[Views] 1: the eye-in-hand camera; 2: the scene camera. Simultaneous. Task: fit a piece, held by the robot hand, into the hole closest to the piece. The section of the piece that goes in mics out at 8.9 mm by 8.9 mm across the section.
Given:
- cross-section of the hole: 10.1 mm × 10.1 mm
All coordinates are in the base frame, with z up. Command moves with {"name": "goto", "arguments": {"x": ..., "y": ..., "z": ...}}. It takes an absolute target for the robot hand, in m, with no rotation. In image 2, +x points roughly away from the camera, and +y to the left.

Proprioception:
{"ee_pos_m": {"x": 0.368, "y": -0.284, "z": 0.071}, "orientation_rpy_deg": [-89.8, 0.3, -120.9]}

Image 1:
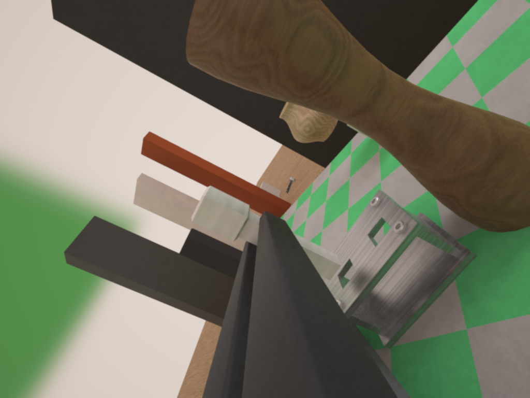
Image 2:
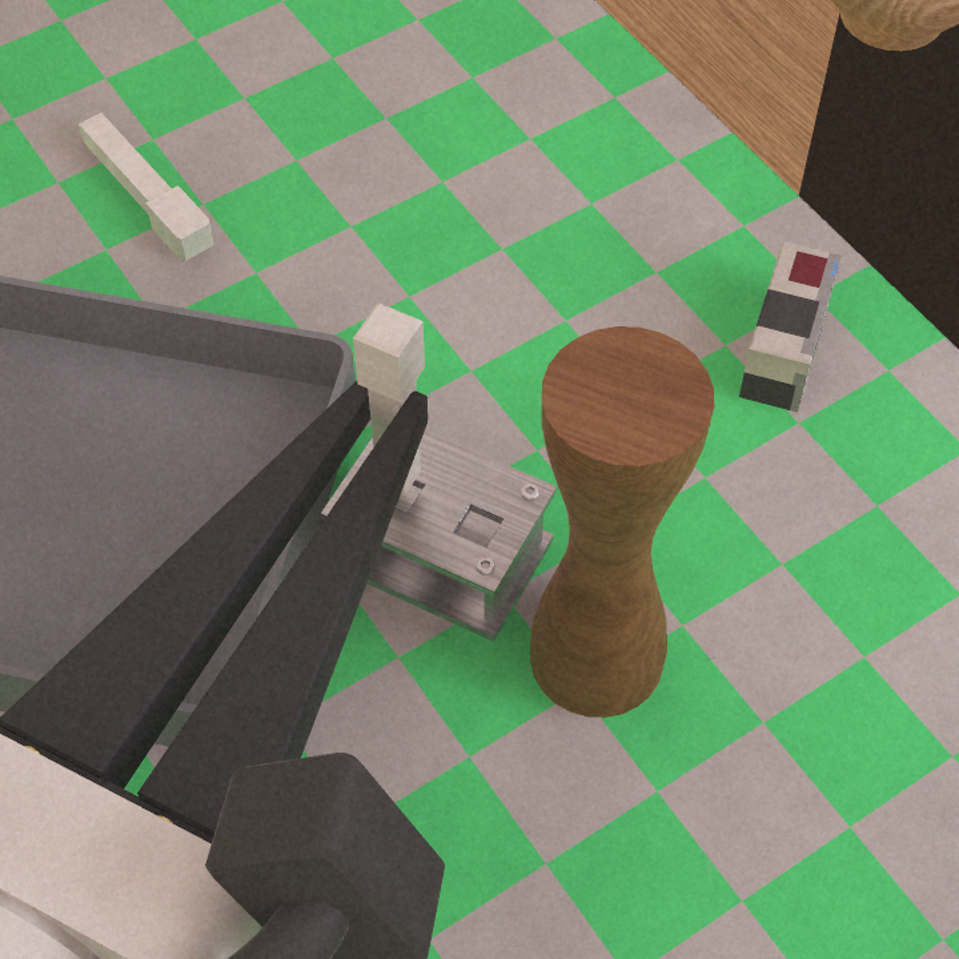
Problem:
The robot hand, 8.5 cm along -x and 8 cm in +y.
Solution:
{"name": "goto", "arguments": {"x": 0.283, "y": -0.204, "z": 0.071}}
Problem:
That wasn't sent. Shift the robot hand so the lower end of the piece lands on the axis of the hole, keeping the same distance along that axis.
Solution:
{"name": "goto", "arguments": {"x": 0.368, "y": -0.284, "z": 0.071}}
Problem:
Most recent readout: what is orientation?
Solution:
[-89.8, 0.3, -120.9]
